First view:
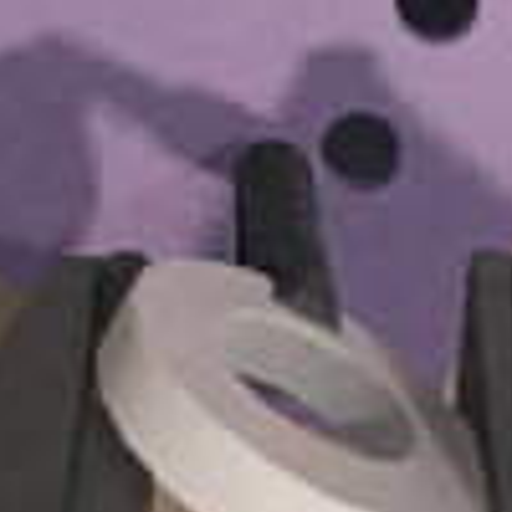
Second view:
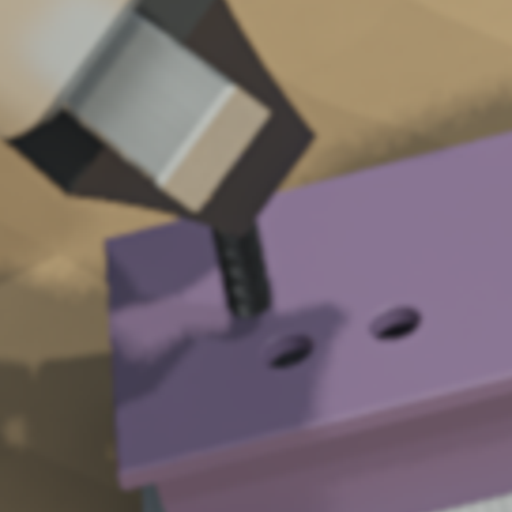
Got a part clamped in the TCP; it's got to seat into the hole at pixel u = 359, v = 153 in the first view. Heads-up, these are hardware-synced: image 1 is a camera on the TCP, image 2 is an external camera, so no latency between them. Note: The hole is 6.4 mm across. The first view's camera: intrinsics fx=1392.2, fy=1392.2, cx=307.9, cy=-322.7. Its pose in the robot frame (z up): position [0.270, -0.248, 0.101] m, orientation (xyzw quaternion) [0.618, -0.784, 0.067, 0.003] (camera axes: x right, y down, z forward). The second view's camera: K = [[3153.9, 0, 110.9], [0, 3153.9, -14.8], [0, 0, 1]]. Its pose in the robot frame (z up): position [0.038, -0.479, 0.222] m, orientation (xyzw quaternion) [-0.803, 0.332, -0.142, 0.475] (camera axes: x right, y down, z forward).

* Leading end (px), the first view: (272, 175)
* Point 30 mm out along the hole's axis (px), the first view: (378, 373)
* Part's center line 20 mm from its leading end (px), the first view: (285, 290)
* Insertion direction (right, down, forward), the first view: [0.00, -0.07, 1.00]
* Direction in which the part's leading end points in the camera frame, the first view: [-0.07, 0.01, 1.00]
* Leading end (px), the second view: (250, 304)
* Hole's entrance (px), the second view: (287, 349)
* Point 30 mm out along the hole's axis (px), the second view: (221, 151)
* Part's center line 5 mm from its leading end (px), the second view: (243, 271)
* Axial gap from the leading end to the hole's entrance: 4 mm
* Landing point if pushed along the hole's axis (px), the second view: (257, 326)
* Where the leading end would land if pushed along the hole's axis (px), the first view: (273, 156)
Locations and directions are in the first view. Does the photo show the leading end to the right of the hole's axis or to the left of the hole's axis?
Left
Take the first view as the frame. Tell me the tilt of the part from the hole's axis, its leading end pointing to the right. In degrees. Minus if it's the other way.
-3.8
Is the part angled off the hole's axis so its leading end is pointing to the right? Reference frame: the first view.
No
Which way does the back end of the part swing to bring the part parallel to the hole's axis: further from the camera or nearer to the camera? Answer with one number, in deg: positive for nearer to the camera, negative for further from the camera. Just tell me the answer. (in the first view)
-4.6
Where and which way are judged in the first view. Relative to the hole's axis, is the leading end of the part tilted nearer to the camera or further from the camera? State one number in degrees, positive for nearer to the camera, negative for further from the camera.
-4.6
